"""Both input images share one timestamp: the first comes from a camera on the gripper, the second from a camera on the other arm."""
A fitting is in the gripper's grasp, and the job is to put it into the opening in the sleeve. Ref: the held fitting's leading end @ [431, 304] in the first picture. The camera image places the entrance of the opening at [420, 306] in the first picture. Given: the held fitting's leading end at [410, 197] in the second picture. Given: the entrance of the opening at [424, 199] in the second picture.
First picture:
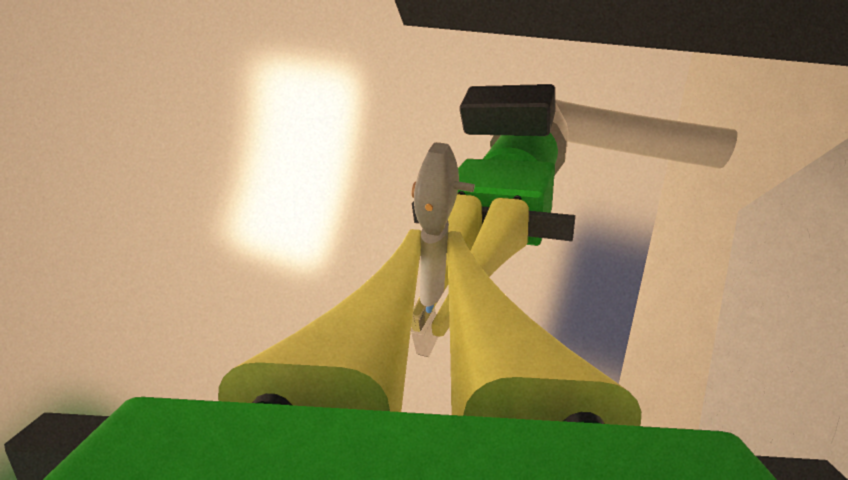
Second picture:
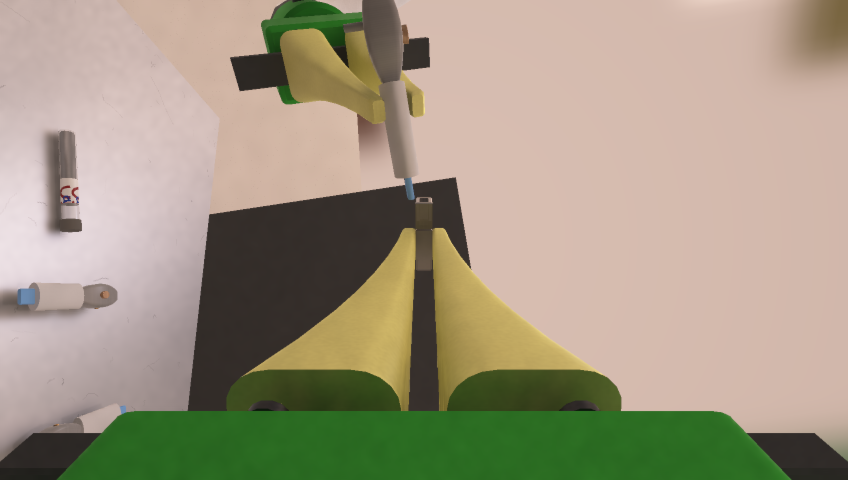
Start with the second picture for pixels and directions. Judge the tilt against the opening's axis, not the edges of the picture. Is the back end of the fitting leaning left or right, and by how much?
Left, 9°
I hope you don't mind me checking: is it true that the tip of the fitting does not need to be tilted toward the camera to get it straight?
No
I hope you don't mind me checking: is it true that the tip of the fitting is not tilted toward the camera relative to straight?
Yes
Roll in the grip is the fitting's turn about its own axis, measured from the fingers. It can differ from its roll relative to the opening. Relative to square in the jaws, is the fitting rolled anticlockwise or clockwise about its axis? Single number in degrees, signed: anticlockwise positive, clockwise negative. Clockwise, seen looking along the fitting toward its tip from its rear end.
-14
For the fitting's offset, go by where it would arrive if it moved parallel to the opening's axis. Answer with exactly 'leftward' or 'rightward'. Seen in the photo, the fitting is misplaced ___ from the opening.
leftward
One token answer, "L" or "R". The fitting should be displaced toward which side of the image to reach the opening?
R
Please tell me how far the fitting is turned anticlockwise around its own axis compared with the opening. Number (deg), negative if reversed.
6
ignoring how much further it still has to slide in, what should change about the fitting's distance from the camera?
make it farther
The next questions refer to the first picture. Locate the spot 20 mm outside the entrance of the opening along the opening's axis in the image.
[412, 267]
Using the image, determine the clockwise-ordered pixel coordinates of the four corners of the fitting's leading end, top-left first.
[432, 296], [437, 297], [430, 313], [425, 312]
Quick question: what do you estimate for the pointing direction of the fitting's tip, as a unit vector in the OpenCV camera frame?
[-0.02, 0.79, 0.61]
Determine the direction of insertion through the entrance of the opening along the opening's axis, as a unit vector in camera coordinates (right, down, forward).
[0.14, 0.80, 0.58]
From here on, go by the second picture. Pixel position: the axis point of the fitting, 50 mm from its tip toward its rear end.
[383, 40]
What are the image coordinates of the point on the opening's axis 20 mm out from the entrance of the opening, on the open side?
[424, 140]
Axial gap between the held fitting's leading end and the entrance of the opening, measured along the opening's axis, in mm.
0.9 mm
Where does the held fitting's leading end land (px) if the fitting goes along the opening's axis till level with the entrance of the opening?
[410, 200]
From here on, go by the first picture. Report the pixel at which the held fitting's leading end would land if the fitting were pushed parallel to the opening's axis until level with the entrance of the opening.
[431, 306]
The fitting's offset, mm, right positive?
4.4 mm
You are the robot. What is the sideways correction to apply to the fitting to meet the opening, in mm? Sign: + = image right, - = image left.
-4.4 mm
